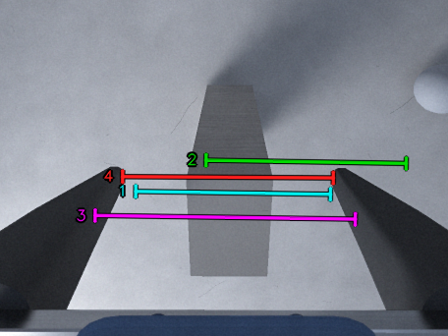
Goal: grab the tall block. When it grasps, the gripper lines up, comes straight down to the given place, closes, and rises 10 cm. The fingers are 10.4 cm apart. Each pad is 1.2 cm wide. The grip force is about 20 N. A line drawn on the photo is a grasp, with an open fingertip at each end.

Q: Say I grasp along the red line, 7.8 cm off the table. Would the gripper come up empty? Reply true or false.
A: false
